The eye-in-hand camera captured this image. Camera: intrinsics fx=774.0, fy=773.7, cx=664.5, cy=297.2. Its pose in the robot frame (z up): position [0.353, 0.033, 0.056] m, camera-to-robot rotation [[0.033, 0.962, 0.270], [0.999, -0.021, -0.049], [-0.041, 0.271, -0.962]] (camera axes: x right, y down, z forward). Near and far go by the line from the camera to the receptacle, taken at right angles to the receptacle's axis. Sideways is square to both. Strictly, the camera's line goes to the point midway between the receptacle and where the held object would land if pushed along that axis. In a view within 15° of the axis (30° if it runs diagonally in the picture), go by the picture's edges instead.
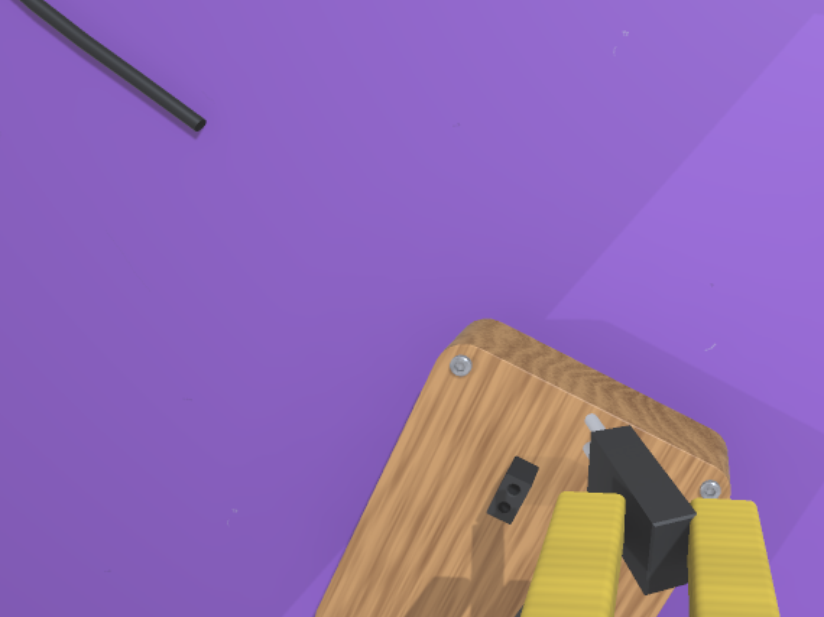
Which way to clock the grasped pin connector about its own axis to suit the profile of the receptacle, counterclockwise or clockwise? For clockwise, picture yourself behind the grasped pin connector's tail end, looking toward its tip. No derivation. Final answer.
clockwise

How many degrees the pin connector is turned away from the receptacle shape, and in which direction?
24° counterclockwise

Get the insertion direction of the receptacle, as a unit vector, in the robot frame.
[0.00, 0.00, -1.00]

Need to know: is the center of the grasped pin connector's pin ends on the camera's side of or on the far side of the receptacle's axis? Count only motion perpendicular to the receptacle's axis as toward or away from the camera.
camera's side

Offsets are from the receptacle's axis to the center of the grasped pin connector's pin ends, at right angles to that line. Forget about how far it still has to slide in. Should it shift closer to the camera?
No

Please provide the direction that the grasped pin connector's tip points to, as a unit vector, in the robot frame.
[-0.16, -0.46, -0.87]

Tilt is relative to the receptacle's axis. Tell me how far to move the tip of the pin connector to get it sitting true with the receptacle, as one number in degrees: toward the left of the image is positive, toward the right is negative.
-29°

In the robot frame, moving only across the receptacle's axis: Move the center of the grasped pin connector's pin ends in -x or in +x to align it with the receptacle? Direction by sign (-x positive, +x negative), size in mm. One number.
-35.9

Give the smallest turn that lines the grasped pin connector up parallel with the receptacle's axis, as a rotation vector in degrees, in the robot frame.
[27, -10, 0]

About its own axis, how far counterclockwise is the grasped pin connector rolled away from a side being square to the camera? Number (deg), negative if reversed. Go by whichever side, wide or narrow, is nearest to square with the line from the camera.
-31
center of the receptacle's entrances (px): [508, 499]
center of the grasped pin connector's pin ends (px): [589, 433]
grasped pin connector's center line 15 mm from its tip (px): [627, 490]
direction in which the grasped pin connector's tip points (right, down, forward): [-0.43, -0.38, 0.82]
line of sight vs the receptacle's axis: 33°
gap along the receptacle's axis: 42.1 mm
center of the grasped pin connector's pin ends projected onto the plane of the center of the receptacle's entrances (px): [617, 343]
